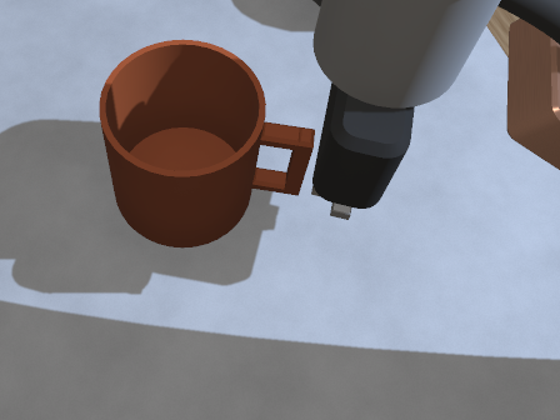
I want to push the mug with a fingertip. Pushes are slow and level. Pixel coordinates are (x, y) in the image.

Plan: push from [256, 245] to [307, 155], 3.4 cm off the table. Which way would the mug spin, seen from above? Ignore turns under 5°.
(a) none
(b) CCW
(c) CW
b
